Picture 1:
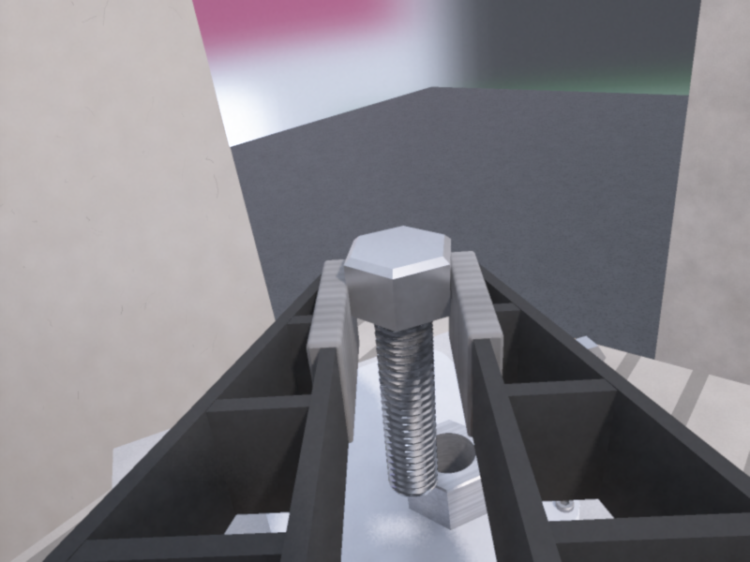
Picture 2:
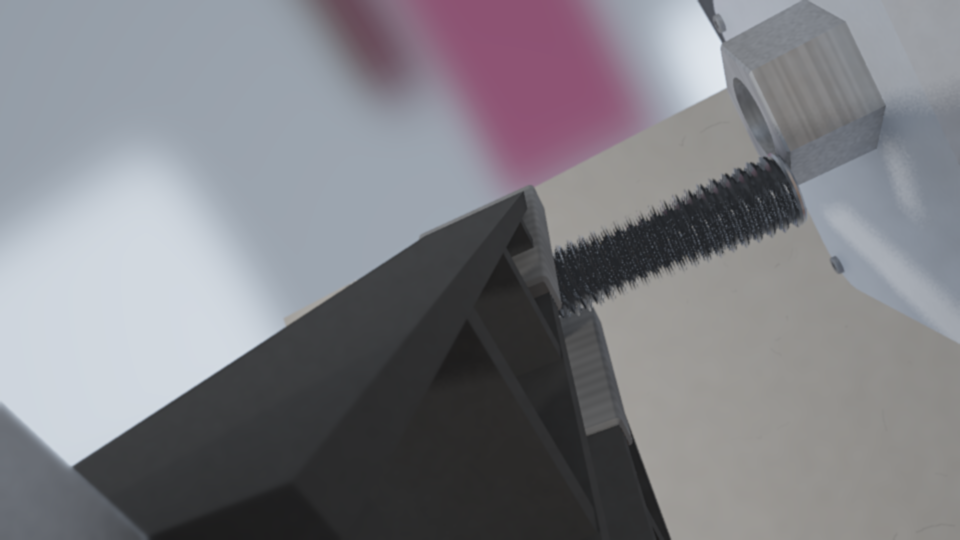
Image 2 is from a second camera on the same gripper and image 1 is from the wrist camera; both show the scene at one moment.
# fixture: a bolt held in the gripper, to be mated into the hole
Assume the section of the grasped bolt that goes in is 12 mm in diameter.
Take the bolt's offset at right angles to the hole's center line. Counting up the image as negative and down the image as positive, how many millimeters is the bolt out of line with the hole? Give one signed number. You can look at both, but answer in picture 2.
+11.6 mm
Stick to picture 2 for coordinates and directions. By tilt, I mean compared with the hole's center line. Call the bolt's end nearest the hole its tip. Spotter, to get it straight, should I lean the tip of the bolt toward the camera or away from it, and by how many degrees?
Toward the camera, 2°
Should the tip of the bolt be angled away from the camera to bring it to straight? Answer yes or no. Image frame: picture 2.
no
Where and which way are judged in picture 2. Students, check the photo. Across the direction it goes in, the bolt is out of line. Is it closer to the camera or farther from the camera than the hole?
Closer
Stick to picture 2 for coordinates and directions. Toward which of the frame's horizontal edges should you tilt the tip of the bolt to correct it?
Toward the top edge
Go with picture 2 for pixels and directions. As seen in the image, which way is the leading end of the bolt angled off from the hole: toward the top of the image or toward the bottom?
bottom
